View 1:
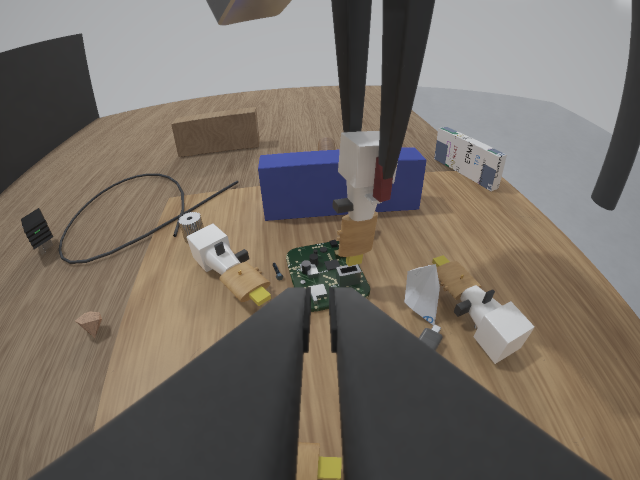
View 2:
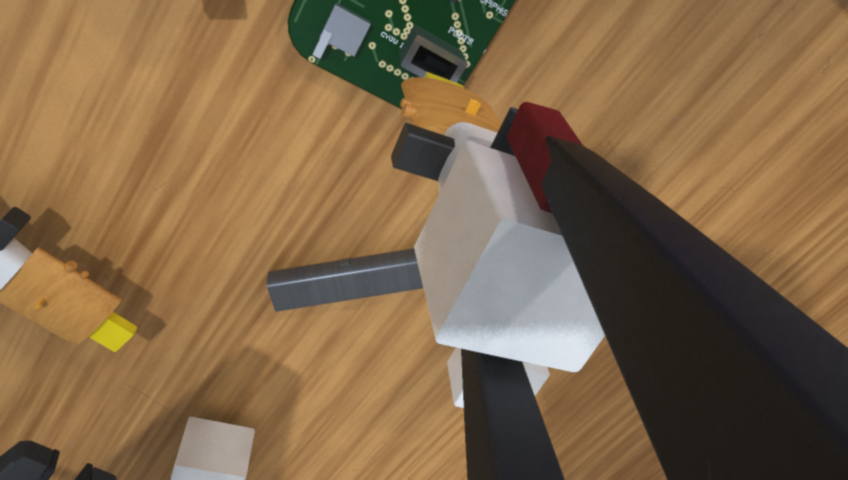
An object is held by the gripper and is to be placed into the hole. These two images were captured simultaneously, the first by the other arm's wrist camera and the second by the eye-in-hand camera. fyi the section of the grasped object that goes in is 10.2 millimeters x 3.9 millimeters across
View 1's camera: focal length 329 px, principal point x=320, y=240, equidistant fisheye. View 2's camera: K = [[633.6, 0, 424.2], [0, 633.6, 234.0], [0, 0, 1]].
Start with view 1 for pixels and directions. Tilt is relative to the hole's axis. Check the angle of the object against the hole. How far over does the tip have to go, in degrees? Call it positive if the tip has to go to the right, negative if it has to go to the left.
+4°
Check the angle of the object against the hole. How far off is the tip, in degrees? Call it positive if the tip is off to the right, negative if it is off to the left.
-4°
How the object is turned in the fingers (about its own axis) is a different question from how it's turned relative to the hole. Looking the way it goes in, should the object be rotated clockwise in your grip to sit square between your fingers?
No
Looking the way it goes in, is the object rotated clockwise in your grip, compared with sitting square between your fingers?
Yes
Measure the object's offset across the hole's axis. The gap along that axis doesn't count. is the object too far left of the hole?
no
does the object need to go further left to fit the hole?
yes
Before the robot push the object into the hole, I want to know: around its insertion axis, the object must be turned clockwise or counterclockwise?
Clockwise
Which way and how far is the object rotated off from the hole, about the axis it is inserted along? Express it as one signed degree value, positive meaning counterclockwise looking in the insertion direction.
+7°
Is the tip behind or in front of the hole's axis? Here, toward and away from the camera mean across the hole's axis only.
In front
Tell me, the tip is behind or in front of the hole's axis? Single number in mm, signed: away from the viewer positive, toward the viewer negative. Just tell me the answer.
-1.2
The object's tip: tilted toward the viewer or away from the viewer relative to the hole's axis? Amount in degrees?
Toward, 1°
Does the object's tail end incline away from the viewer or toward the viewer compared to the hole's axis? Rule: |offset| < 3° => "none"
none
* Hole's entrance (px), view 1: x=348, y=269
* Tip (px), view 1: x=353, y=263
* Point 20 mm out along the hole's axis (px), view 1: x=349, y=247
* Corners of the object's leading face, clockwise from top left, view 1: x=346, y=263, x=358, y=260, x=361, y=263, x=348, y=266
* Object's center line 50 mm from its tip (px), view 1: x=362, y=198
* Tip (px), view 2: x=441, y=84
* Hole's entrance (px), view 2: x=434, y=64
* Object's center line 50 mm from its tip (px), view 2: x=485, y=178
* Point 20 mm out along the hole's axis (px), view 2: x=442, y=89
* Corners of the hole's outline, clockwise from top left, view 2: x=420, y=44, x=458, y=66, x=448, y=83, x=410, y=62
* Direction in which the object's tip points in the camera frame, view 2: [-0.15, -0.55, 0.82]
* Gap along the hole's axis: 7.1 mm
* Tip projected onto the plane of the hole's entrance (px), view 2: x=438, y=76
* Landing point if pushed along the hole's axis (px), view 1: x=353, y=271
